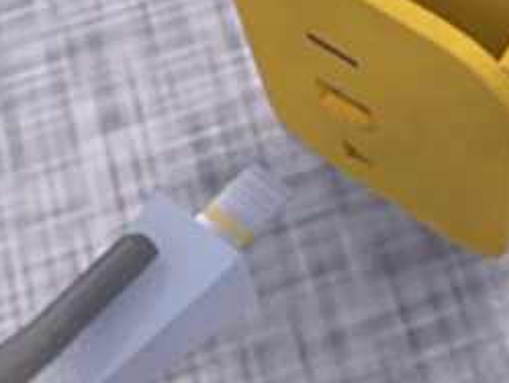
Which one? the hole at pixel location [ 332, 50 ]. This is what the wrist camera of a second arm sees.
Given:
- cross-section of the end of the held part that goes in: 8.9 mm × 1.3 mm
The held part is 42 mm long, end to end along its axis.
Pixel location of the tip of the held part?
[274, 178]

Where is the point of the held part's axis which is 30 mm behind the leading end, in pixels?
[117, 334]

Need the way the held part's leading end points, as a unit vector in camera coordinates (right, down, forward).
[0.62, -0.59, 0.51]

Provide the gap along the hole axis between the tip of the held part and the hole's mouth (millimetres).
23.7 mm

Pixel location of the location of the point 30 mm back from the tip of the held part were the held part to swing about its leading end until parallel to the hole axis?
[138, 357]

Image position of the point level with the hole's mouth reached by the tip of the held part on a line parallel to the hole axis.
[368, 54]

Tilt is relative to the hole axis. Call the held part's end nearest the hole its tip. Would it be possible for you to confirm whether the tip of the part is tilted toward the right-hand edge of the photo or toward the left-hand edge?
It is tilted toward the right-hand edge.

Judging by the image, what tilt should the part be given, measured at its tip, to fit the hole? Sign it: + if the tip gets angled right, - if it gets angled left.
-8°

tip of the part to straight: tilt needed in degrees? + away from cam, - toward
-6°

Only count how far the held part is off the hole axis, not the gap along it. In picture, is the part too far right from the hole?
Yes

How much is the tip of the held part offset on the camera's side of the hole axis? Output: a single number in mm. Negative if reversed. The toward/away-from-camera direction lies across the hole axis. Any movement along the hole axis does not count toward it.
9.3

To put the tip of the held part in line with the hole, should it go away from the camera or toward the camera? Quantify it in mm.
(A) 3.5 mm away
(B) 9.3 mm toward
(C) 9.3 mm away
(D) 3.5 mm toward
C

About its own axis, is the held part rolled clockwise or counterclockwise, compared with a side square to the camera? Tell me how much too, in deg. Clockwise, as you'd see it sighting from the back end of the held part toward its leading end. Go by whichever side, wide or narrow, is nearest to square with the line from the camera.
Counterclockwise, 29 degrees

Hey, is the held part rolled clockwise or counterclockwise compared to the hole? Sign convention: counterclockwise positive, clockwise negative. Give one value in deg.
8
